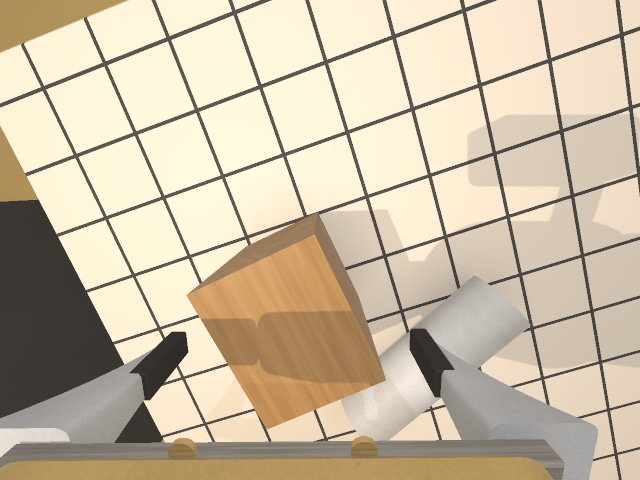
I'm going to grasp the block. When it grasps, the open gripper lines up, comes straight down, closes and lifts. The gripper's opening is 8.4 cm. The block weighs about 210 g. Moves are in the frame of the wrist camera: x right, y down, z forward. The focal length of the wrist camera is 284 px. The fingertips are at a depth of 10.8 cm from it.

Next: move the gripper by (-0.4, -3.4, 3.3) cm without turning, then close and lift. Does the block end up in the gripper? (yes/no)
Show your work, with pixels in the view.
Open fingertips: (210, 249) and (380, 246)
Their height above the table: 5.7 cm
Way in: clear.
The fingers overlap it by 3.2 cm from their tips.
They meet a corner or a slope.
That's too steep for friction to hold.
Answer: no
